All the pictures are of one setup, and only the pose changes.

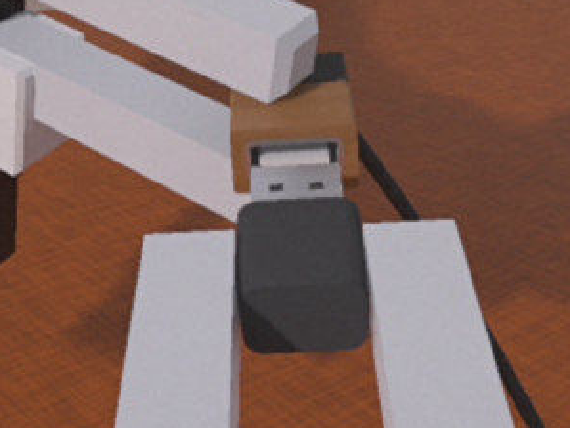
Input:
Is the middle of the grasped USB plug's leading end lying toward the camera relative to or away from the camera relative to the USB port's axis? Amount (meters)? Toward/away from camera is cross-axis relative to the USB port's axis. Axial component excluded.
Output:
0.0000 m
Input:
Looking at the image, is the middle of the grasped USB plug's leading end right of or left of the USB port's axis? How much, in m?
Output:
0.0000 m
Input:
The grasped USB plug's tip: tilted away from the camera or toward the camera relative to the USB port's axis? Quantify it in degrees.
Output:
0 deg
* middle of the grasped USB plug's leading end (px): (295, 178)

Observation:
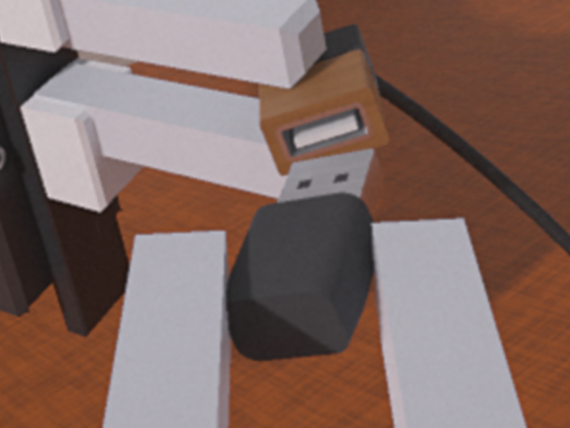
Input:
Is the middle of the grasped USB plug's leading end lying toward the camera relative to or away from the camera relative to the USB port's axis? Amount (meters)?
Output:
0.0043 m toward
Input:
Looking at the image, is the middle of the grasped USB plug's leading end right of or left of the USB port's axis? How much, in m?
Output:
0.0014 m right
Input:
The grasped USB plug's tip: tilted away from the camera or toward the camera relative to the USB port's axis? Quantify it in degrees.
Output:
6 deg toward
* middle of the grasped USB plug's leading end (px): (338, 168)

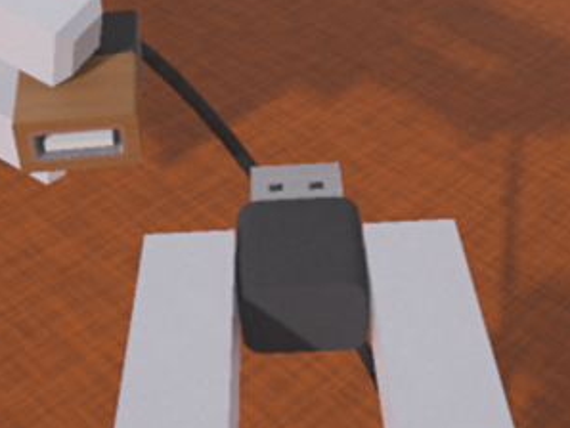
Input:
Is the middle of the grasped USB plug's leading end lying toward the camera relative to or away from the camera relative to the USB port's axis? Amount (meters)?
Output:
0.0019 m toward
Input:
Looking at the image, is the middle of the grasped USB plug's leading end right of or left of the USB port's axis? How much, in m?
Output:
0.0300 m right
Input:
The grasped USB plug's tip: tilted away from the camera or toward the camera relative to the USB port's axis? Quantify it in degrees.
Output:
16 deg away
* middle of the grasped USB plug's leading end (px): (295, 178)

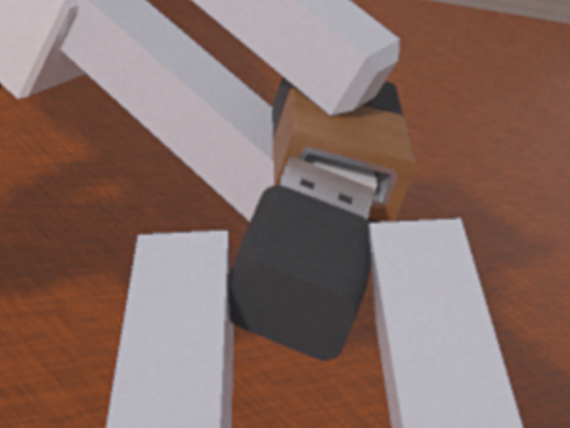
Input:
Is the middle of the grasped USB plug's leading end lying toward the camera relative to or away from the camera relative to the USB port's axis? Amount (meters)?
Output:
0.0007 m toward
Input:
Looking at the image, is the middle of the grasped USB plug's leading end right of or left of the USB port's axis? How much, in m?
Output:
0.0024 m left
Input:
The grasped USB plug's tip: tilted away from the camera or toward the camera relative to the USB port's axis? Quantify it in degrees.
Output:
5 deg away
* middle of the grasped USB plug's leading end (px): (327, 184)

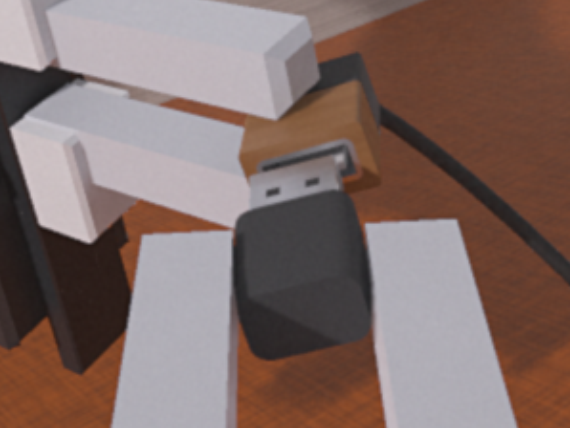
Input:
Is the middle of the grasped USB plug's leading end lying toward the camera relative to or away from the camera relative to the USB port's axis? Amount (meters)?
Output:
0.0006 m away
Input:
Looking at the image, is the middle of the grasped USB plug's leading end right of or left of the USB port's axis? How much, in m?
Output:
0.0017 m left
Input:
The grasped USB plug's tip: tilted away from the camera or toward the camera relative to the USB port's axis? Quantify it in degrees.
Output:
1 deg toward
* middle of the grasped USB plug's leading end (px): (295, 178)

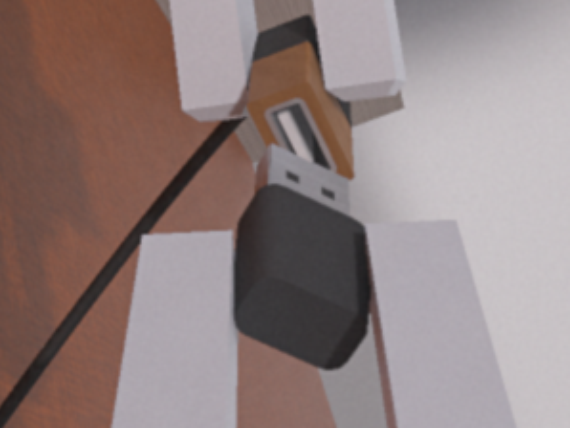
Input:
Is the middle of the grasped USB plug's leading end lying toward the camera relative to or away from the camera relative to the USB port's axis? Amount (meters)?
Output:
0.0033 m toward
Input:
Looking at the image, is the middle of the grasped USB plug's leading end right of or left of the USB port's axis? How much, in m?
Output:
0.0003 m right
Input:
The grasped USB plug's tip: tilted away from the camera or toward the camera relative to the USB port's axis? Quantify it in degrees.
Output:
2 deg toward
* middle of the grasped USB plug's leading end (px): (302, 172)

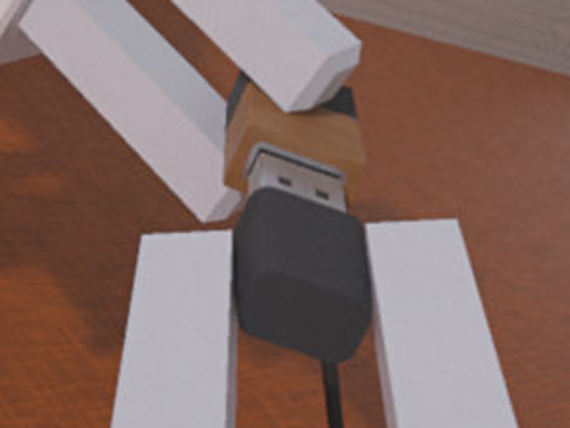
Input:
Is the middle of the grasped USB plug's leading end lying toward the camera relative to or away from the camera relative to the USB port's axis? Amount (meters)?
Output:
0.0001 m toward
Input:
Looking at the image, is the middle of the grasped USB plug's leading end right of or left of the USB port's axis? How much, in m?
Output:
0.0000 m
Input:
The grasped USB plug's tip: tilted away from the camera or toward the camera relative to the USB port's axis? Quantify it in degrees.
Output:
0 deg
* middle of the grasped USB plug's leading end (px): (295, 179)

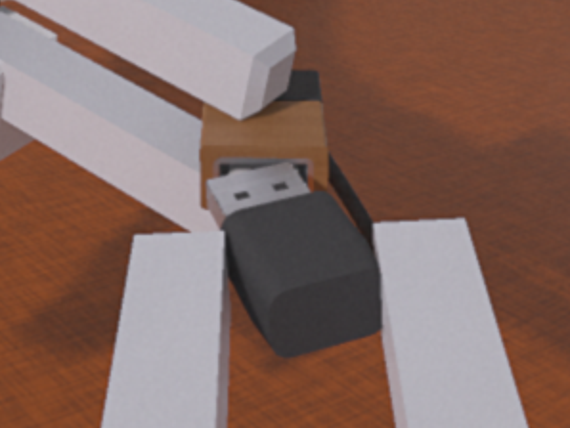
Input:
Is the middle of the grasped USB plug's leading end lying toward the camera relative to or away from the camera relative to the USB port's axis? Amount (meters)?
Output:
0.0010 m toward
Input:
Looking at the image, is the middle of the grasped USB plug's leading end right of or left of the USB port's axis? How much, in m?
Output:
0.0020 m left
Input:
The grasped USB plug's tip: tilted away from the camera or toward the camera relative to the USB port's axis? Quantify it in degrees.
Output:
2 deg away
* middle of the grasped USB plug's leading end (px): (248, 184)
